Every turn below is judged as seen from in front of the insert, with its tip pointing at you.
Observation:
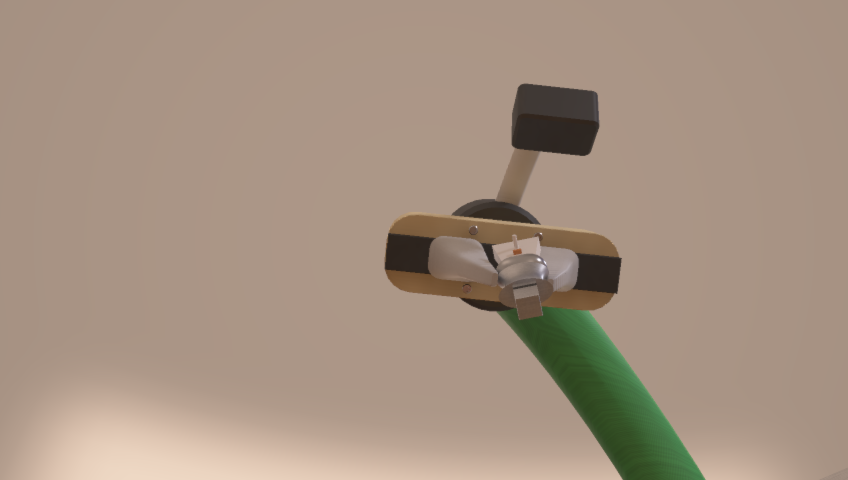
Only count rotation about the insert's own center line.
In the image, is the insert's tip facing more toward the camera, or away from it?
Toward

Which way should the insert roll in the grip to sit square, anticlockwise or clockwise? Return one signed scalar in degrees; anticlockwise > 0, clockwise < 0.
-19
